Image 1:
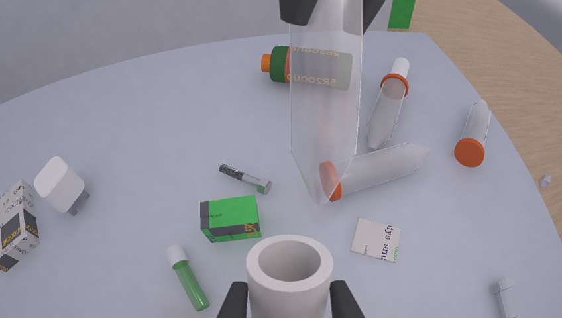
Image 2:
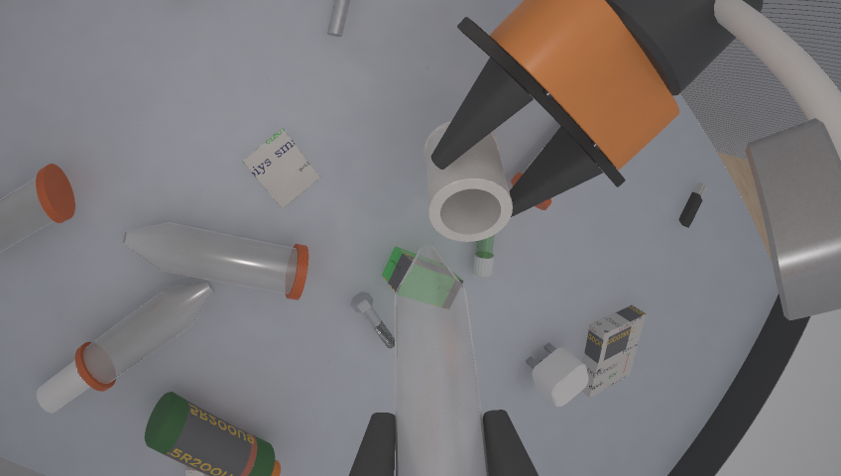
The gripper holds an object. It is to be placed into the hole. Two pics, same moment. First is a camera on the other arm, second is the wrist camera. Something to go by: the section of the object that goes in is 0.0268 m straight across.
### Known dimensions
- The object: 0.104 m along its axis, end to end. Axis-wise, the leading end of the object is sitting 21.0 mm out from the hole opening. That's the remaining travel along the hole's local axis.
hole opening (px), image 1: (289, 259)
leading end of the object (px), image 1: (320, 200)
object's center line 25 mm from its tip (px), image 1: (323, 147)
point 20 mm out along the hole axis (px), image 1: (290, 221)
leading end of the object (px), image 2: (427, 251)
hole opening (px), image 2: (470, 212)
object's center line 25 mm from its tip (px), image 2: (430, 299)
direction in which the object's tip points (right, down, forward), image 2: [-0.04, -0.70, 0.71]
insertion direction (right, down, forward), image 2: [0.00, -0.72, 0.70]
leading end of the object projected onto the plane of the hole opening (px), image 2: (426, 216)
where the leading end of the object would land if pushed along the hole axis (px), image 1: (316, 238)
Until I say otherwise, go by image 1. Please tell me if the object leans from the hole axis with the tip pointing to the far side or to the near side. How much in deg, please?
far side, 2 degrees
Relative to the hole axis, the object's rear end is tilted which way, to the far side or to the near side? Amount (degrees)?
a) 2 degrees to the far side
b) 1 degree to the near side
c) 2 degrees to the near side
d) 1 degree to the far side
c
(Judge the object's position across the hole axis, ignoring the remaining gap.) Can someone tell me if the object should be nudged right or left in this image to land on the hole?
It should be nudged left.
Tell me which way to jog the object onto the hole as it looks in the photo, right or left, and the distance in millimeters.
Left, 12 millimeters
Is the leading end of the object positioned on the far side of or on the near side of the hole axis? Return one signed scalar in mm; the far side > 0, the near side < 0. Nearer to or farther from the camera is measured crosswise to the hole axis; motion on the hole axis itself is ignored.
16
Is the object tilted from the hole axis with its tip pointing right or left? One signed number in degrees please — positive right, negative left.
1
